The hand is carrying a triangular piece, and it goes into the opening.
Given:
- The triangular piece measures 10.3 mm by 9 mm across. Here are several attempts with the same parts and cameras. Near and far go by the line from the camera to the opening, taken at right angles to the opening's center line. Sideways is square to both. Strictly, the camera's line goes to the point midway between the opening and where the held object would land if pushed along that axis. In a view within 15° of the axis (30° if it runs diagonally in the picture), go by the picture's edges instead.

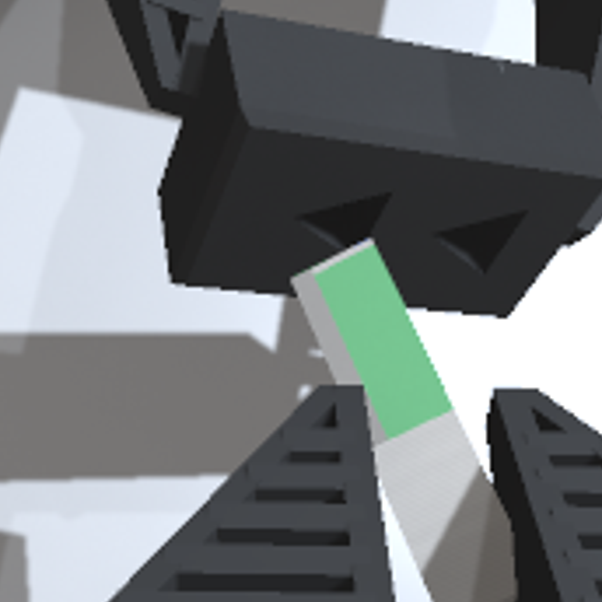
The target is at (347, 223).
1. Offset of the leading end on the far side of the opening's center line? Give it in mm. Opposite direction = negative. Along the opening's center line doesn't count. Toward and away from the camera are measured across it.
-4.8
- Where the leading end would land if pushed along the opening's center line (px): (321, 203)

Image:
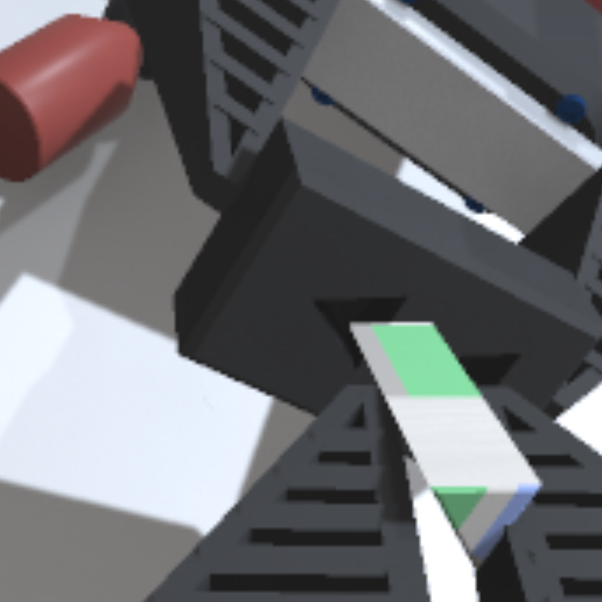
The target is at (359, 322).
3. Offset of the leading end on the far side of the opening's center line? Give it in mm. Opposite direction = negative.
-1.9
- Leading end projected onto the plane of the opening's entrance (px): (373, 304)

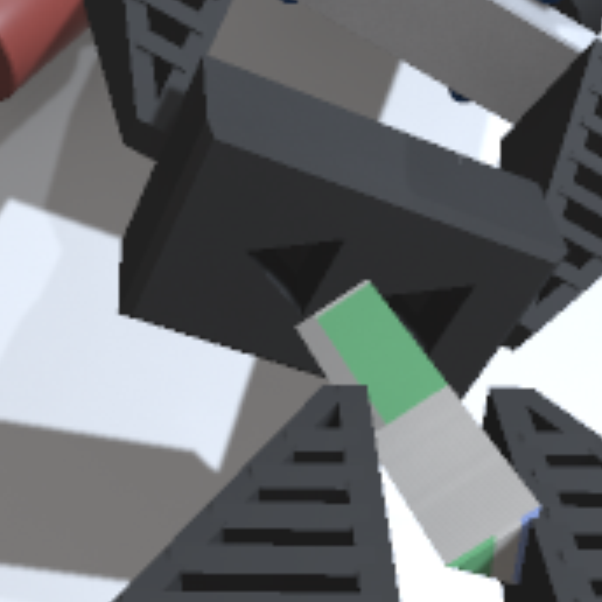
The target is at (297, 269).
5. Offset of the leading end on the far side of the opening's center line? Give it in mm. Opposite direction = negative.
1.5
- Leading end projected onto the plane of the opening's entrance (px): (332, 272)

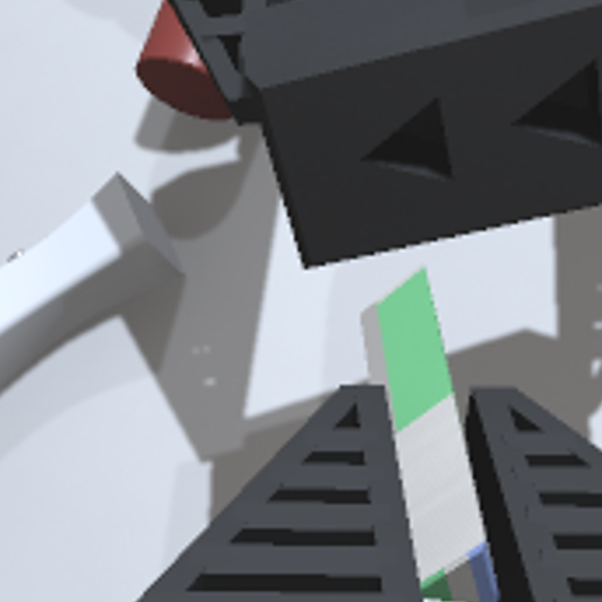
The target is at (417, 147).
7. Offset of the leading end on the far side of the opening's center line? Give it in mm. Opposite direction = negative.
9.4
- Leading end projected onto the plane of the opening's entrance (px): (395, 214)

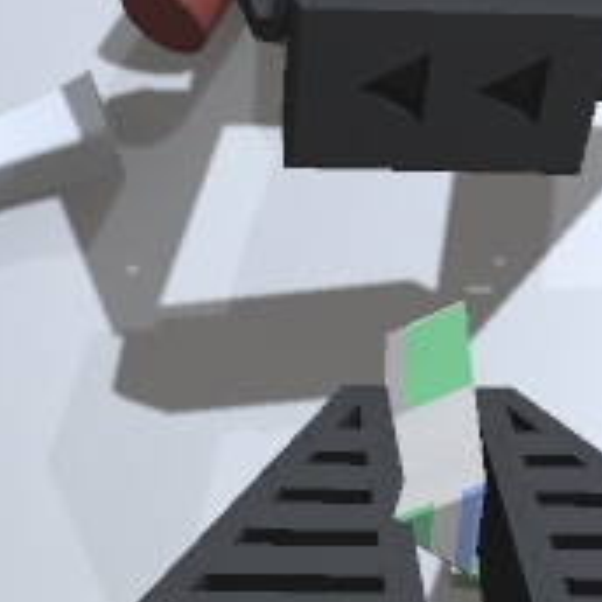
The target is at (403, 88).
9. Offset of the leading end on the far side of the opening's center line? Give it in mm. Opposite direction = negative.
-0.5
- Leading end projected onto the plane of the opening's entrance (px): (393, 88)

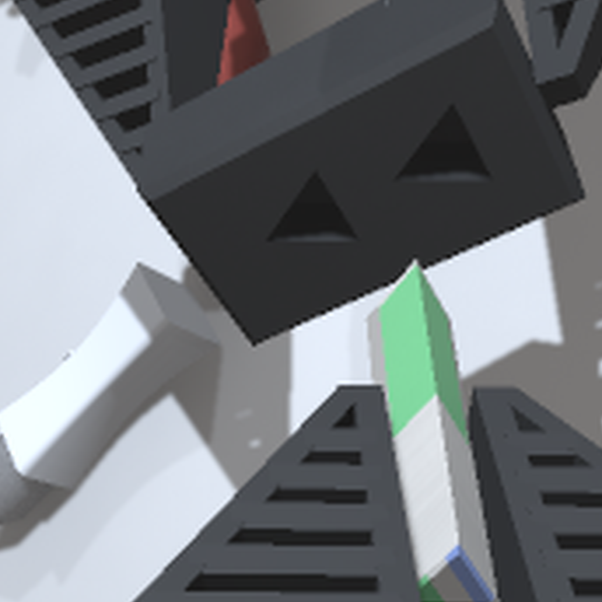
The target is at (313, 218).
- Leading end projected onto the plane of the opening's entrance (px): (398, 215)

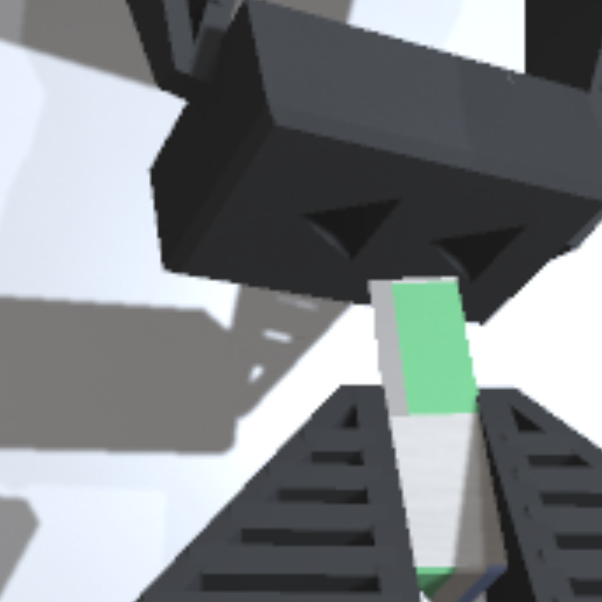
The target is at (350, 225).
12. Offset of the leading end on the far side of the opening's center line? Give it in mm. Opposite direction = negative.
3.3
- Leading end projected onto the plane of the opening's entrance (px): (394, 230)

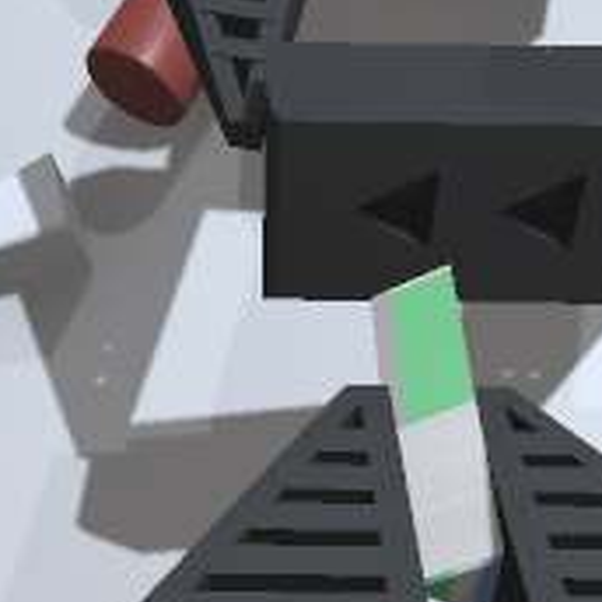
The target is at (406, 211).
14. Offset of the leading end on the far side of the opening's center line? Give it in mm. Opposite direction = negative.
0.0
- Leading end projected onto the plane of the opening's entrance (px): (406, 211)
